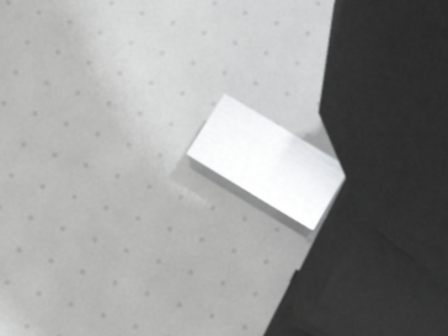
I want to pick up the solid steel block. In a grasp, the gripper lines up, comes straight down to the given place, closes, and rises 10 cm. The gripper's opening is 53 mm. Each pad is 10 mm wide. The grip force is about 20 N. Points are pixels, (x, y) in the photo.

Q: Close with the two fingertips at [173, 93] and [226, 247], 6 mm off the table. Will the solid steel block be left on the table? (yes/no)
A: yes
